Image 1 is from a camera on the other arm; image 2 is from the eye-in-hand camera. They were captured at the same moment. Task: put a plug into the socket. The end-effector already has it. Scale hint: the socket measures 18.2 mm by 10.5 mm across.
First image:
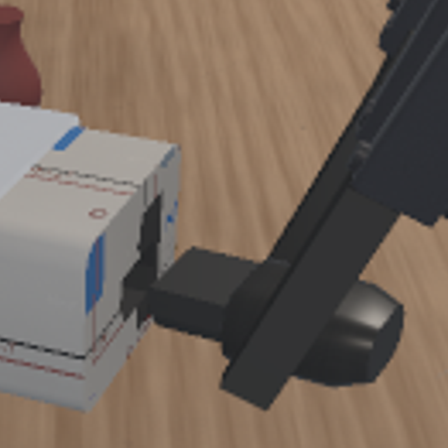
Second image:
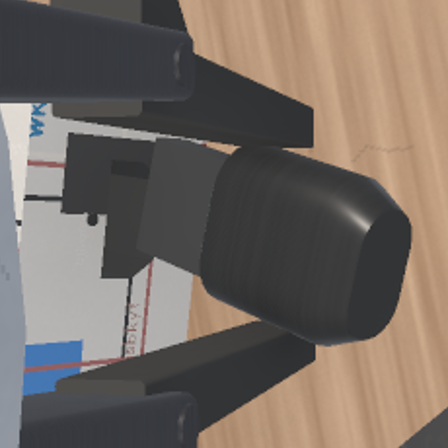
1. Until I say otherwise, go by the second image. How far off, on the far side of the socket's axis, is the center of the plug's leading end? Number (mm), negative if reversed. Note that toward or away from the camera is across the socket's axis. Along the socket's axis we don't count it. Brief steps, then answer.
The second image: leading end at (169, 193), socket at (132, 220)
The first image: leading end at (170, 288), socket at (137, 283)
Let g be the gap along the axis, d the offset away from the second image's camera, and s the offset downward in the second image
s ≈ -5.1 mm
In the second image it looks 4.8 mm out along the axis: 0.68 g + 0.73 d + 0.01 s = 4.8
In the first image it looks 6.3 mm out along the axis: 0.96 g + 0.12 d - 0.25 s = 6.3
Solving: g = 5.0 mm, d = 2.0 mm
=> 2.0
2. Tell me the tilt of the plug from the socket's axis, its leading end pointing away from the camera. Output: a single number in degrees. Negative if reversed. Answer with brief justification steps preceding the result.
Leading end at (169, 193)
30 mm back along its center line: (310, 248)
If it were straight, that would be at (321, 217)
The difference has a component of 3.3 px closer to the camera
At about 4.42 px/mm, that's 3.3 / 4.42 = 0.7 mm
Its rear end leans asin(0.7 / 30) = 1° that way, so its leading end points farther from the camera
=> 1
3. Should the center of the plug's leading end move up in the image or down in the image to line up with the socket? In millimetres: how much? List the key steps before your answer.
Leading end at (169, 193), socket at (132, 220)
Gap along the axis ≈ 5.0 mm
Pushed straight in, it lands at (147, 190)
Its miss has a component of 32.3 px up in the image
Scale that way ≈ 6.4 px/mm
Offset = 32.3 / 6.4 = 5.0 mm
=> 5.0 mm down
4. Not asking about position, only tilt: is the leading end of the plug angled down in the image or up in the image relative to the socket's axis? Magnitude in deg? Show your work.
Leading end at (169, 193)
30 mm back along its center line: (310, 248)
If it were straight, that would be at (321, 217)
The difference has a component of 32.1 px down in the image
At about 7.14 px/mm, that's 32.1 / 7.14 = 4.5 mm
Its rear end leans asin(4.5 / 30) = 9° that way, so its leading end points up in the image
=> 9° up
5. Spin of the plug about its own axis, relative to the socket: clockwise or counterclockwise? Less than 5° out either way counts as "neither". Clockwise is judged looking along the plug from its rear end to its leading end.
neither
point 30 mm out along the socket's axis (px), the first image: (293, 315)
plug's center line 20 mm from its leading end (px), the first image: (267, 313)
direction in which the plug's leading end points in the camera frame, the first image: [-0.85, -0.25, 0.46]
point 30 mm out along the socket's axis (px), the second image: (279, 246)
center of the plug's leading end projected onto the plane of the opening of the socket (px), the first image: (145, 283)
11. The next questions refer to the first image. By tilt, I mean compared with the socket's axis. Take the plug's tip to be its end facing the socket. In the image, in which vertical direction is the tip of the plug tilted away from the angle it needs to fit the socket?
Up
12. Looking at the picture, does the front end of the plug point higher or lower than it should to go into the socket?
higher
